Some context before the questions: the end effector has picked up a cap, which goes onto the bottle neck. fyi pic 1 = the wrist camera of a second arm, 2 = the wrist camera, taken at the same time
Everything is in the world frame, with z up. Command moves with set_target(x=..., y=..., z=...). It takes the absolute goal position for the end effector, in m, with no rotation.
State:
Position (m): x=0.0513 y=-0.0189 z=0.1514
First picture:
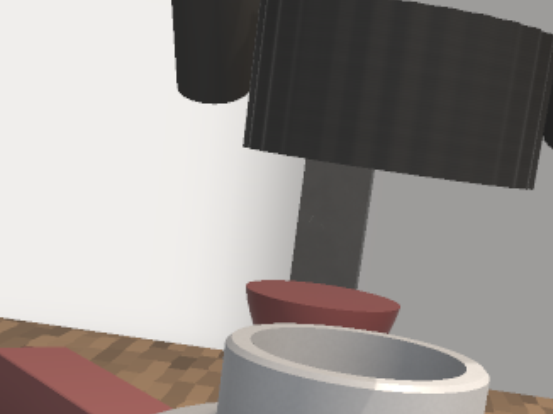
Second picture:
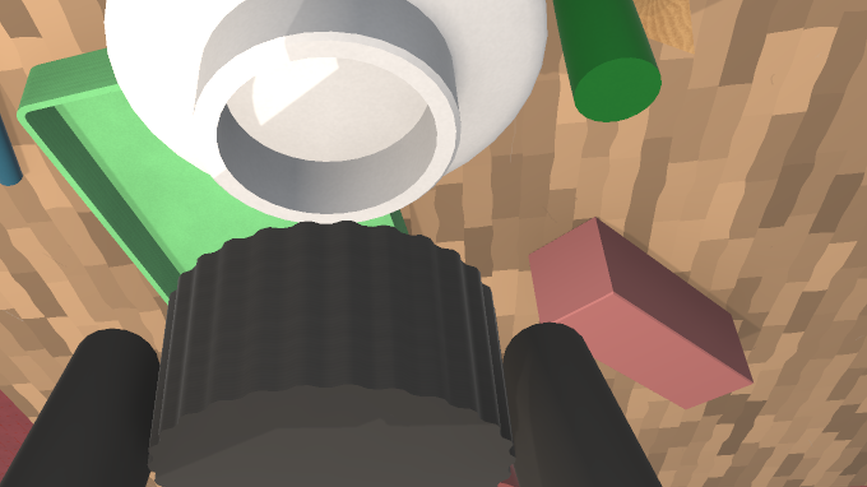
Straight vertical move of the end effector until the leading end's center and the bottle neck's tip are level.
set_target(x=0.0513, y=-0.0189, z=0.1186)
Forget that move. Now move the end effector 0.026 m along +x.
set_target(x=0.0773, y=-0.0189, z=0.1514)
